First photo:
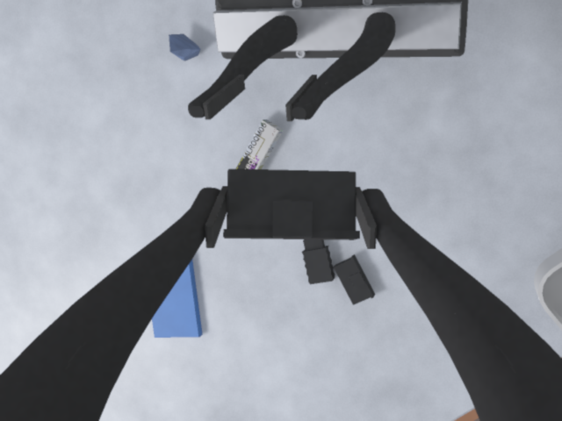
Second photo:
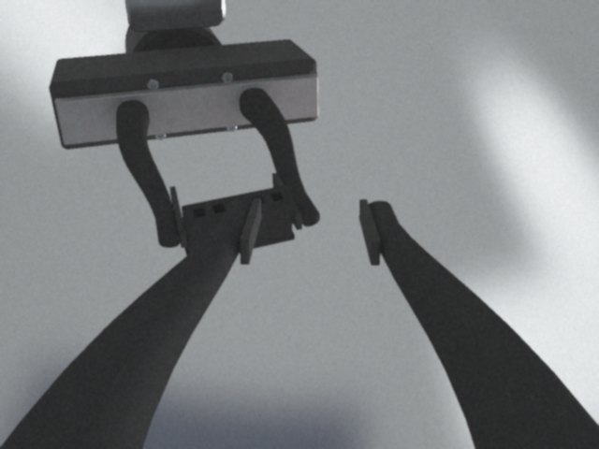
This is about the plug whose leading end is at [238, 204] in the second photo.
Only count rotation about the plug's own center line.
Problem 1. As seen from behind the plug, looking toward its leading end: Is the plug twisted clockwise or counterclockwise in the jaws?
Clockwise
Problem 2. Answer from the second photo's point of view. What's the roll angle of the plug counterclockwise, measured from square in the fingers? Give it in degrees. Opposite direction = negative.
4
